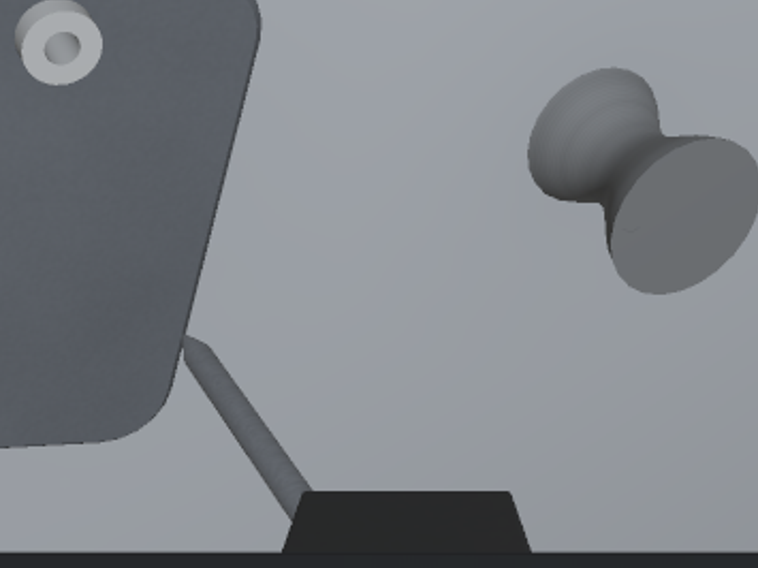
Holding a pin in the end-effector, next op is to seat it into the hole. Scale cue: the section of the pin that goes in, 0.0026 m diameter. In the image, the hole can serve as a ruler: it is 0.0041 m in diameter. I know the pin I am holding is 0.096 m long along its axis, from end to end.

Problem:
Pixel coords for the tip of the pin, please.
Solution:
[183, 335]

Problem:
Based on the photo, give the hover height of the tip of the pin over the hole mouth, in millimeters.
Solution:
45 mm

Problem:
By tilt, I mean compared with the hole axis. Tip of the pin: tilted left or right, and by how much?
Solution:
Left by 4°

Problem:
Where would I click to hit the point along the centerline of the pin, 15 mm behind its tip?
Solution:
[242, 420]

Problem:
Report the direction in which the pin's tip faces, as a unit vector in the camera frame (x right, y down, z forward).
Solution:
[-0.44, -0.32, 0.84]

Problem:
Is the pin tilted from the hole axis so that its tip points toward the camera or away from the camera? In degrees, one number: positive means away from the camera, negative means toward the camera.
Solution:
6

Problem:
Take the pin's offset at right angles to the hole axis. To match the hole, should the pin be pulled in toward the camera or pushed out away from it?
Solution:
Pulled in

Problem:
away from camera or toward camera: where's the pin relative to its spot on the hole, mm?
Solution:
away from camera, 7 mm

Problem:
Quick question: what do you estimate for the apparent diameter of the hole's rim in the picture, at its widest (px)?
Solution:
37 px

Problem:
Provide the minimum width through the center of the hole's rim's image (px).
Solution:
32 px

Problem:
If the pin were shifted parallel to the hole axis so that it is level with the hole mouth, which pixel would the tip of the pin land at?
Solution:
[63, 110]

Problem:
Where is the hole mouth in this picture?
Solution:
[62, 48]

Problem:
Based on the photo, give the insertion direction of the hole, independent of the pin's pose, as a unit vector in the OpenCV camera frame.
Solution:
[-0.42, -0.44, 0.79]

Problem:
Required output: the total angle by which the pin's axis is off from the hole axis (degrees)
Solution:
7°

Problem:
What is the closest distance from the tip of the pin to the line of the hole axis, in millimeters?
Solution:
8 mm
